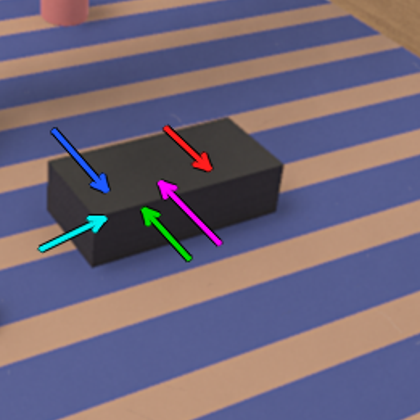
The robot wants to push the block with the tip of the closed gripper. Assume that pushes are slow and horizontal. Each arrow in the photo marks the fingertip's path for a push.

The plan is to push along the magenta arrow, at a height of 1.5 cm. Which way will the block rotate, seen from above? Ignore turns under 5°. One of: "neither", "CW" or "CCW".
neither
